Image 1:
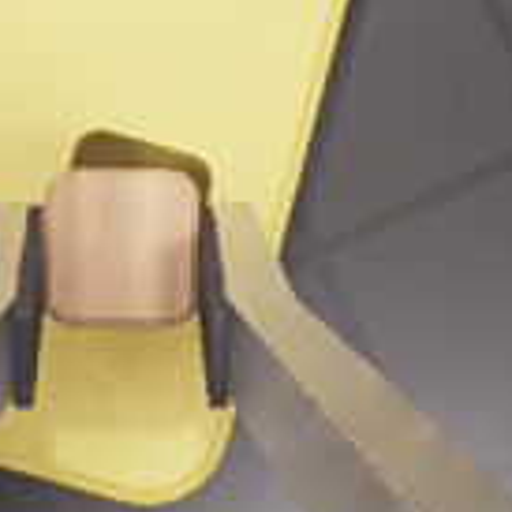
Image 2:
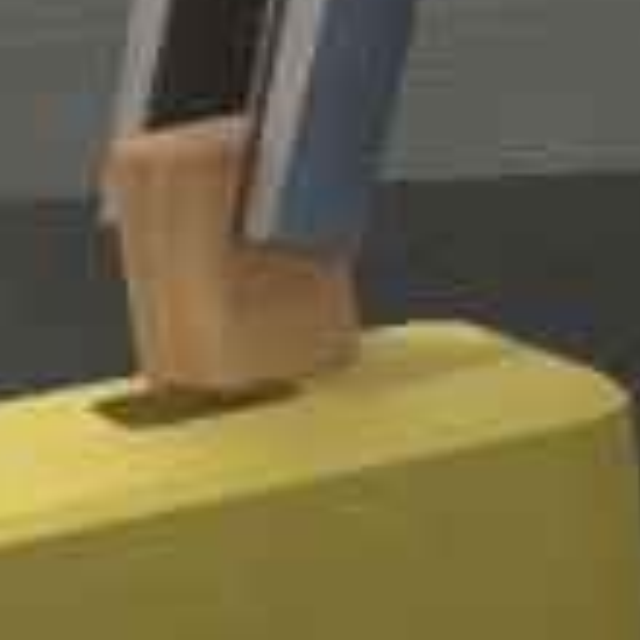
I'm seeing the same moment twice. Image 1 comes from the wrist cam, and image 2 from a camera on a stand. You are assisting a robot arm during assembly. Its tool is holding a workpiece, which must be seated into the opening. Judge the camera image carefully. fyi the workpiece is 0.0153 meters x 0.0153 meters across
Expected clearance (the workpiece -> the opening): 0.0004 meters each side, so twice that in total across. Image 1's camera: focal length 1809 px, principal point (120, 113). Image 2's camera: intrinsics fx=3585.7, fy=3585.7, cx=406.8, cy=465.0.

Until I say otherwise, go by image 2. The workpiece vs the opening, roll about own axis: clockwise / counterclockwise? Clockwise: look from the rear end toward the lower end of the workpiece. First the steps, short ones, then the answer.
Across its lower end, its midline runs from (185, 389) to (316, 354)
Matched to the opening, that would run from (175, 386) to (326, 356)
So it's rolled about 16° counterclockwise
Final answer: Counterclockwise
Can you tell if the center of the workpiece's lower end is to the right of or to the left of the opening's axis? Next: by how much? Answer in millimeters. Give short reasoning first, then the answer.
Lower end at (251, 371), opening at (194, 400)
Gap along the axis ≈ 1.4 mm
Pushed straight in, it lands at (253, 387)
Its miss has a component of 60.2 px right
Scale that way ≈ 11.63 px/mm
Offset = 60.2 / 11.63 = 5.2 mm
Final answer: 5.2 mm right
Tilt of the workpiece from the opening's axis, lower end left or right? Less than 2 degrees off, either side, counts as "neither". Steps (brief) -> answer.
Lower end at (251, 371)
20 mm back along its center line: (218, 143)
If it were straight, that would be at (218, 143)
The difference has a component of 0.0 px left
At about 11.77 px/mm, that's 0.0 / 11.77 = 0.0 mm
Its rear end leans asin(0.0 / 20) = 0° that way
Final answer: neither
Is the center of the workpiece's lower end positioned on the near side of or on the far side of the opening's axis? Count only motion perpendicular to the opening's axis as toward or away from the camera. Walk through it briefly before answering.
Lower end at (251, 371), opening at (194, 400)
Gap along the axis ≈ 1.4 mm
Pushed straight in, it lands at (253, 387)
Its miss has a component of 4.3 px to the far side
Scale that way ≈ 2.29 px/mm
Offset = 4.3 / 2.29 = 1.9 mm
Final answer: Far side
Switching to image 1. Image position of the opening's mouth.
(130, 210)
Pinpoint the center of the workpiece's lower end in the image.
(120, 258)
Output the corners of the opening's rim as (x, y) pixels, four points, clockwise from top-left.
(81, 122), (219, 161), (181, 300), (41, 260)
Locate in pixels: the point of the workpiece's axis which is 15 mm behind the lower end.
(120, 251)
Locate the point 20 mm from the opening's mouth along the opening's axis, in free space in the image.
(131, 194)
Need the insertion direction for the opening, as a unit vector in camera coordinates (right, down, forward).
[0.00, 0.13, 0.99]
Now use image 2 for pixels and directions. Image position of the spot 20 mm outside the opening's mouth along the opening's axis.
(160, 170)
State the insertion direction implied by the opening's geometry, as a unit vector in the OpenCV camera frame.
[0.13, 0.97, 0.22]
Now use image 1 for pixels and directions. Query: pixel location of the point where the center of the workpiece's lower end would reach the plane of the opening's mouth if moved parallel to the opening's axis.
(120, 259)
